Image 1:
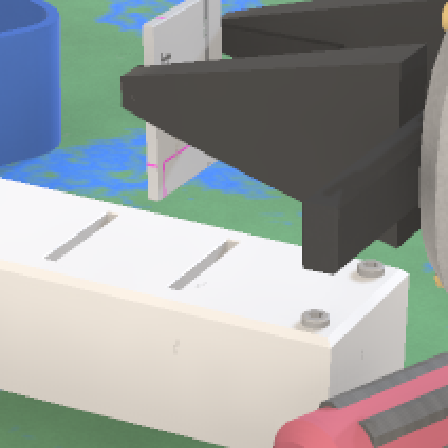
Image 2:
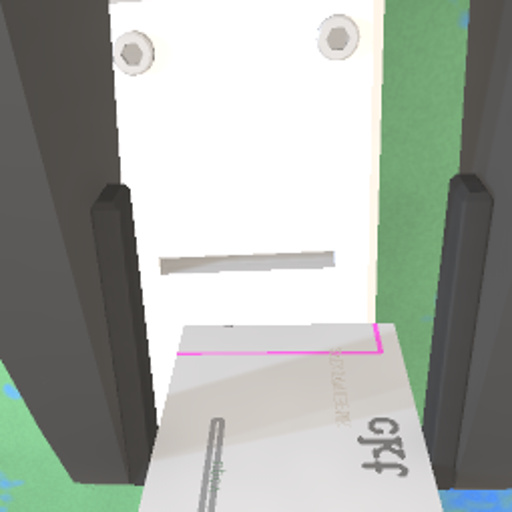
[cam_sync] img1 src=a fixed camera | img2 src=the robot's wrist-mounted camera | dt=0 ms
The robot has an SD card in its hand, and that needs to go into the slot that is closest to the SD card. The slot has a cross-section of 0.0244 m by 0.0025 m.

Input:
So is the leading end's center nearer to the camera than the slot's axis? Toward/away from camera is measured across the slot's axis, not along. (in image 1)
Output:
Yes

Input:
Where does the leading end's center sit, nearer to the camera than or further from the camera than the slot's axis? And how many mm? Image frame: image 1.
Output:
4.7 mm nearer

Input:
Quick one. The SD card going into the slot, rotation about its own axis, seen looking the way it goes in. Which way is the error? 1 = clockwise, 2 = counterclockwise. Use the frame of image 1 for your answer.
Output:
1

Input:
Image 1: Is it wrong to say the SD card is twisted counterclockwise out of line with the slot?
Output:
Yes

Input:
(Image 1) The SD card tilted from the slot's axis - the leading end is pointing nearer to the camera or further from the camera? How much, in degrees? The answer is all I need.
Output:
1° nearer

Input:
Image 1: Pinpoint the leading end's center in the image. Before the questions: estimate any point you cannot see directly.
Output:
[186, 178]

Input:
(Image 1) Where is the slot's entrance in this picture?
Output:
[203, 263]

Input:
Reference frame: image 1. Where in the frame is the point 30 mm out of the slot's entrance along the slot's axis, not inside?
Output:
[206, 111]

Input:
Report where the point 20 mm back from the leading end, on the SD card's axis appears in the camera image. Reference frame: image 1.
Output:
[184, 71]

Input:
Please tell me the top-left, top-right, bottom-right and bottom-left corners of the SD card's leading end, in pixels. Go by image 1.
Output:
[148, 199], [213, 155], [223, 157], [158, 202]

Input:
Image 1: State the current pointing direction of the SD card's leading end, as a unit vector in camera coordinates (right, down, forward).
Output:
[-0.04, 0.87, 0.49]

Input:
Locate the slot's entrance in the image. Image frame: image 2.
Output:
[246, 263]

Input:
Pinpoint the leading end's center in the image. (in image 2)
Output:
[287, 331]

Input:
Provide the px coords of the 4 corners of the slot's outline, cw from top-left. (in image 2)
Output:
[158, 259], [335, 251], [335, 268], [160, 275]

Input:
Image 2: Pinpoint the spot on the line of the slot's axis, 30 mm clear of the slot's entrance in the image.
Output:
[231, 375]

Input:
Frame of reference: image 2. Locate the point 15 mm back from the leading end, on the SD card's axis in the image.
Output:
[287, 406]

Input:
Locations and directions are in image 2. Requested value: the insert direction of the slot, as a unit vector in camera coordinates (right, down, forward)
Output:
[0.09, -0.48, 0.87]

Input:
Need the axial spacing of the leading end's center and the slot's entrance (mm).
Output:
19.0

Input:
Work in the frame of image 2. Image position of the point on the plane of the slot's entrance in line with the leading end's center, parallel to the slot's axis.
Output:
[287, 267]

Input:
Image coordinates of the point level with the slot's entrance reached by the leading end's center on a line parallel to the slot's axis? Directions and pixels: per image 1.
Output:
[185, 274]
